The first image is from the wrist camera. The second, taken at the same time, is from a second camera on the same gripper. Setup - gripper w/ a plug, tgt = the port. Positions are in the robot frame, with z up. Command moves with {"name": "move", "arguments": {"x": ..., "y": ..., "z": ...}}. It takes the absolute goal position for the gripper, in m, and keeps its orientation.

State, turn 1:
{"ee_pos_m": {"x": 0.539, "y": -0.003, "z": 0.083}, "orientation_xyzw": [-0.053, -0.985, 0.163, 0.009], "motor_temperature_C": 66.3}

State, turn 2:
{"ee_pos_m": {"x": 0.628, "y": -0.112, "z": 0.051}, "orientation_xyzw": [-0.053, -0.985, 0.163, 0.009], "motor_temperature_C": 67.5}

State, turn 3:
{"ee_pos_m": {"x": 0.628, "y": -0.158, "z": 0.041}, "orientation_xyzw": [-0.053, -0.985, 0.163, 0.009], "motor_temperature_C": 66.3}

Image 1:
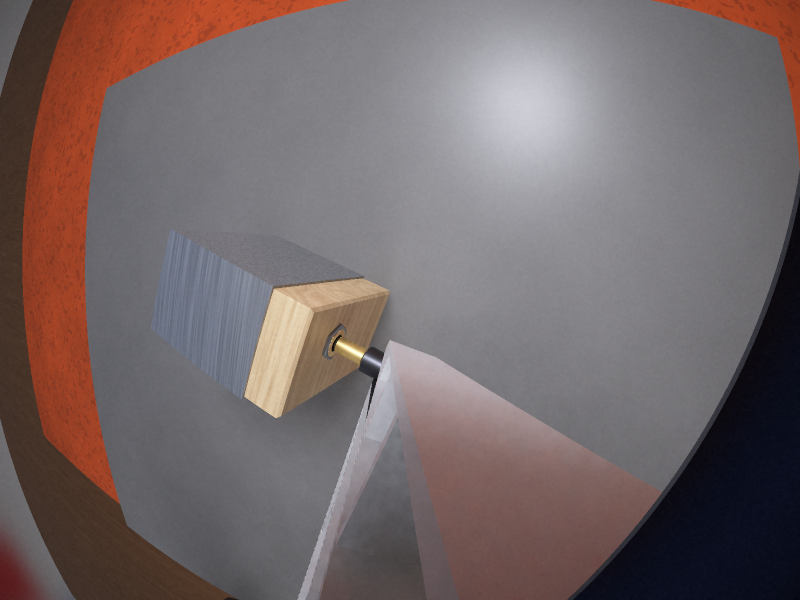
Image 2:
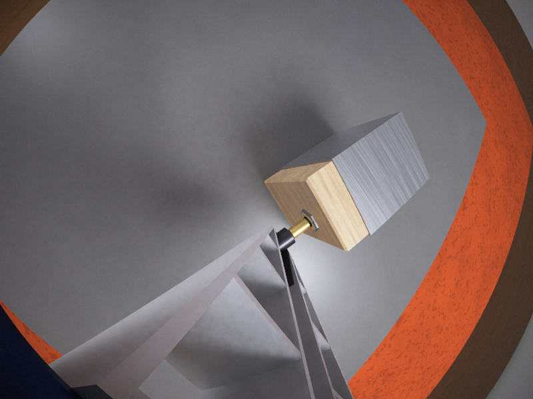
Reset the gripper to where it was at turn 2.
{"name": "move", "arguments": {"x": 0.628, "y": -0.112, "z": 0.051}}
